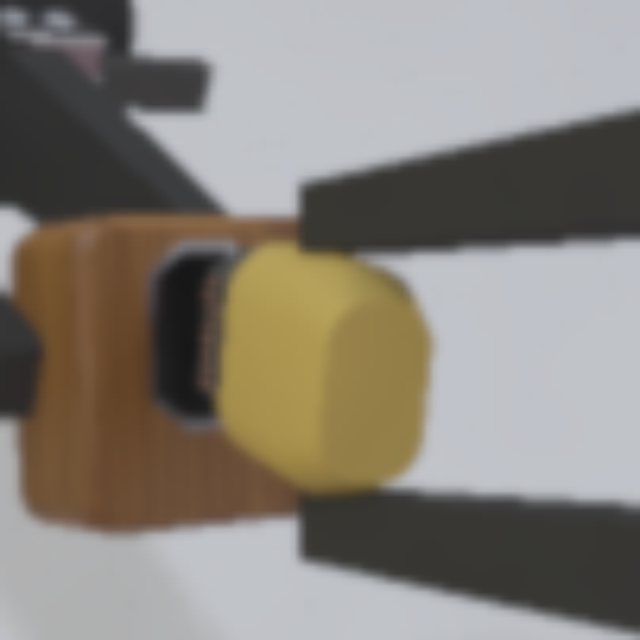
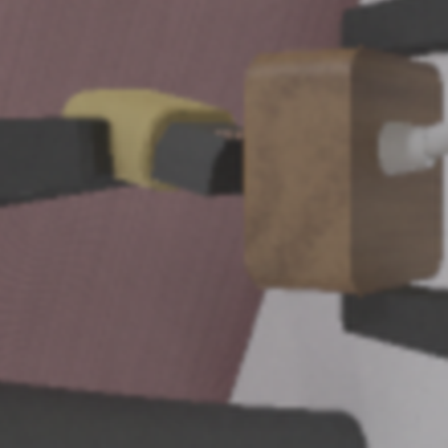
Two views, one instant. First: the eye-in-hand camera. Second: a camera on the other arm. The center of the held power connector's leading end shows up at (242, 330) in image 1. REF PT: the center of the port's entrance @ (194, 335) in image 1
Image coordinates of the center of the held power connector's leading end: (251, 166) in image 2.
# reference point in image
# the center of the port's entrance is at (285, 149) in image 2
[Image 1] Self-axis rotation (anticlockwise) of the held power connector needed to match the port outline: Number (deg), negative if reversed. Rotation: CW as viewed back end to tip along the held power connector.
+3
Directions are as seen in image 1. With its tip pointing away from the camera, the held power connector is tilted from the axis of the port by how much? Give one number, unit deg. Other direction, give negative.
+13
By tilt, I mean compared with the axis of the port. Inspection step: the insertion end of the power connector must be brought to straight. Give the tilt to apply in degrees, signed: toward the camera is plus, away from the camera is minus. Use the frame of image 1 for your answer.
13°
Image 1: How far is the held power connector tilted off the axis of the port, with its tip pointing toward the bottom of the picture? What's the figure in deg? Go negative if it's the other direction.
-10
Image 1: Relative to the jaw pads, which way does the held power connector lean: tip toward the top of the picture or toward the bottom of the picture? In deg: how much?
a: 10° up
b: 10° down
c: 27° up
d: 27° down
a
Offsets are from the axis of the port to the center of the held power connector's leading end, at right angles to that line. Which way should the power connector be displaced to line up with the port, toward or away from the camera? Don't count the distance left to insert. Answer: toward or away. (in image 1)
toward
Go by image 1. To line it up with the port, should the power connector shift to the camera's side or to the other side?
the camera's side
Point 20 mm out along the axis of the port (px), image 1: (300, 332)
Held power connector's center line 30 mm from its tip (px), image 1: (356, 383)
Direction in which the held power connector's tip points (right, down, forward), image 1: [-0.33, -0.20, 0.92]
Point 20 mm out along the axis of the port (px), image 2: (172, 150)
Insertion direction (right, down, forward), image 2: [0.88, 0.00, -0.47]
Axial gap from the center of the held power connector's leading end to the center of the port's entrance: 5.6 mm
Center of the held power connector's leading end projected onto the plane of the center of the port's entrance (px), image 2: (284, 166)
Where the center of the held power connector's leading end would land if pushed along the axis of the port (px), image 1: (214, 331)
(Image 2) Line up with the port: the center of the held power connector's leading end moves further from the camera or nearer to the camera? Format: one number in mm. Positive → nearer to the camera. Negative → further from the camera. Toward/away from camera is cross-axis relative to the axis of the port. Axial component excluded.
-0.4
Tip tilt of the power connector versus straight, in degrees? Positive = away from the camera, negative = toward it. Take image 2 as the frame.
-10°
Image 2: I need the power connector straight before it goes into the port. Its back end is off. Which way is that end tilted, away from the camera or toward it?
Away from the camera.
